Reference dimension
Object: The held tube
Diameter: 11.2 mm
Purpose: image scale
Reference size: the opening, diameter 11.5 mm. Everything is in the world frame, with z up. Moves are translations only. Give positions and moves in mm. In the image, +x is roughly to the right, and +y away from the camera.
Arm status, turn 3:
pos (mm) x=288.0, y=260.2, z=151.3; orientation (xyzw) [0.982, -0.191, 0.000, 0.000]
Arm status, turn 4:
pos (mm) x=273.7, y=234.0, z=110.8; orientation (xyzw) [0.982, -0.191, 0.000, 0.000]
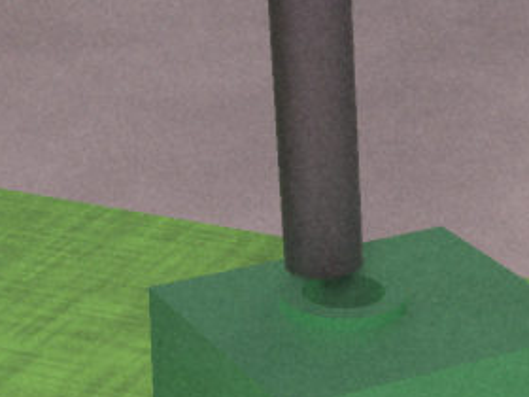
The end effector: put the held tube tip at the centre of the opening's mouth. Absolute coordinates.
x=276.9, y=225.8, z=110.3
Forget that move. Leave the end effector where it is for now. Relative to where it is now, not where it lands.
x=0.0, y=0.0, z=0.0
